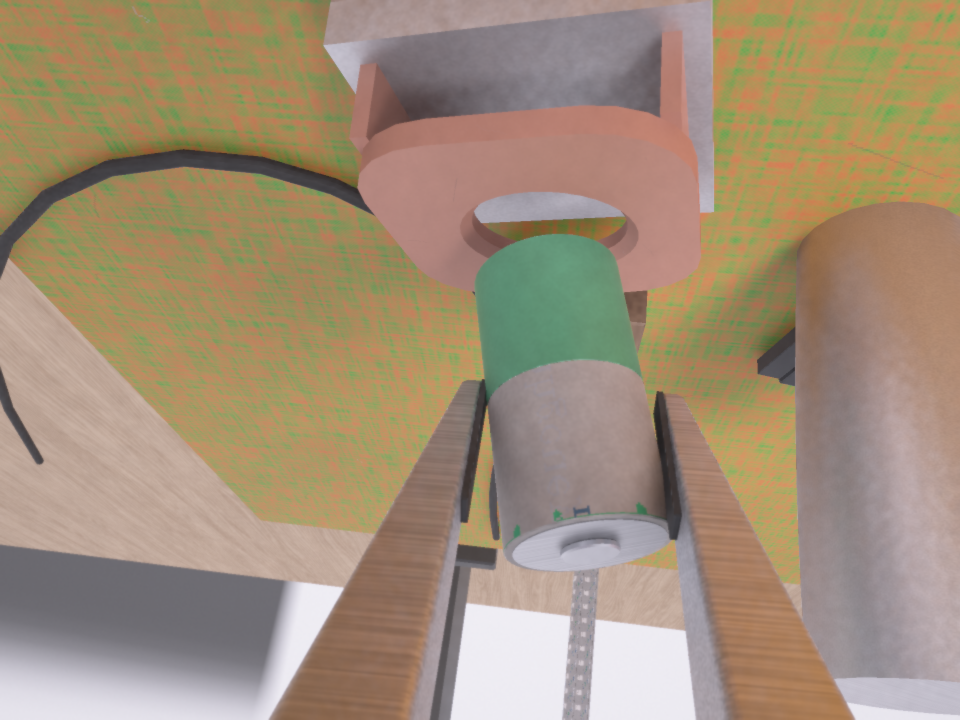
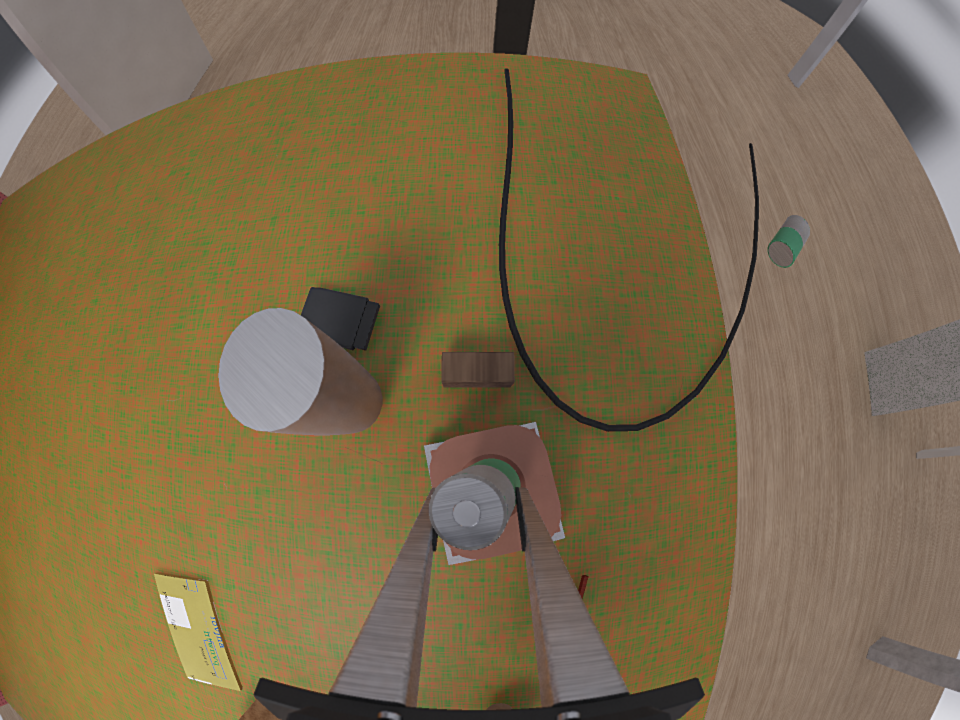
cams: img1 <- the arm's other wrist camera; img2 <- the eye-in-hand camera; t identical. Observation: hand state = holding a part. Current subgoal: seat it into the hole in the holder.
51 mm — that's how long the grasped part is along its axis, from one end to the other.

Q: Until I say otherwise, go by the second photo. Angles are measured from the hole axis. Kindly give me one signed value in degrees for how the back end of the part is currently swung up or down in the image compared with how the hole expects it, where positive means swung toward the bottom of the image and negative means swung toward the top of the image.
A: +13°
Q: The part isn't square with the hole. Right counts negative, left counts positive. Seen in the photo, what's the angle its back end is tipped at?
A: 11°
